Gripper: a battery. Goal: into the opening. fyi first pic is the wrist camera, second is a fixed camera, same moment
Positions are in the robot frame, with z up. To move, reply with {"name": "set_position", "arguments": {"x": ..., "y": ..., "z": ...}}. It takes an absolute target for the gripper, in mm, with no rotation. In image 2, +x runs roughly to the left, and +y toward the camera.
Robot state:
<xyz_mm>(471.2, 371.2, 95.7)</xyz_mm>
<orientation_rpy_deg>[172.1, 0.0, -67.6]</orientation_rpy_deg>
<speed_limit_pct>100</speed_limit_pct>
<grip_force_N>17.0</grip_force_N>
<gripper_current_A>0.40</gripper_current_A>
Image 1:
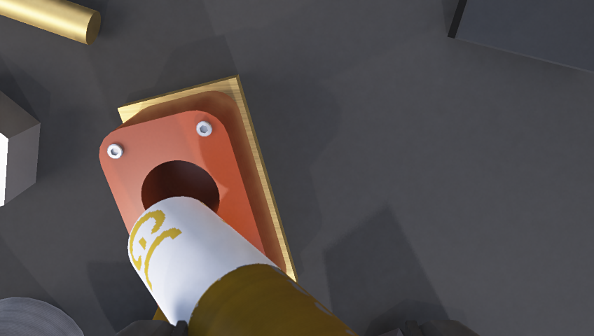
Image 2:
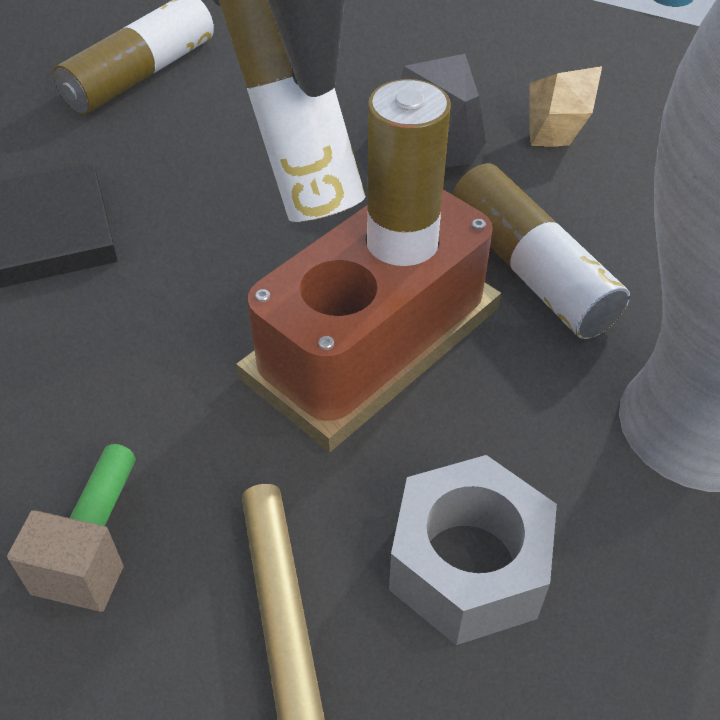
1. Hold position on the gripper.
{"name": "set_position", "arguments": {"x": 471.2, "y": 371.2, "z": 95.7}}
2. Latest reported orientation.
[172.1, 0.0, -67.6]
